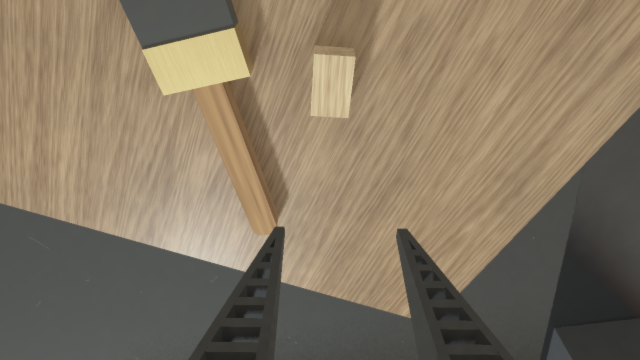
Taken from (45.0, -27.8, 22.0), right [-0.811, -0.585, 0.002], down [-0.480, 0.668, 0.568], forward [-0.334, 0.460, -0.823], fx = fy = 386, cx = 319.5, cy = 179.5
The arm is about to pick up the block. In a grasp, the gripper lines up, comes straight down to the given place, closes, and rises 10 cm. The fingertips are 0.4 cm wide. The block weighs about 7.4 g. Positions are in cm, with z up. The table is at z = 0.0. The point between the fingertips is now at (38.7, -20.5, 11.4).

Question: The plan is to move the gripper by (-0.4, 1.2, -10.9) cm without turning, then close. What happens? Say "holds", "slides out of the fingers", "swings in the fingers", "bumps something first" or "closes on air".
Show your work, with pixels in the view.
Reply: Open fingertips: (292, 126) and (358, 127)
Their height above the table: 0.6 cm
Way in: clear.
Between the pads: nothing. They close 0.9 cm to the side of it.
Answer: closes on air

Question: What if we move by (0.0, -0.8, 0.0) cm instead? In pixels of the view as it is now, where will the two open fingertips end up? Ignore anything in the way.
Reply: (296, 217) and (411, 219)

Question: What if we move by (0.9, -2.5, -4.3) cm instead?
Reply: (306, 116) and (403, 118)

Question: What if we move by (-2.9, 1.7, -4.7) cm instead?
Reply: (322, 213) and (401, 214)

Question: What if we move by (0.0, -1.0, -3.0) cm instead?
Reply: (302, 167) and (399, 169)

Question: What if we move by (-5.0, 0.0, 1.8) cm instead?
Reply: (395, 322) and (504, 323)

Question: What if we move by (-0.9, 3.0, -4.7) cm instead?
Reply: (274, 211) and (355, 212)

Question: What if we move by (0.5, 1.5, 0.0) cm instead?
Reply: (251, 248) and (359, 249)

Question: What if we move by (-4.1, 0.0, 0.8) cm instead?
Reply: (372, 290) and (478, 292)
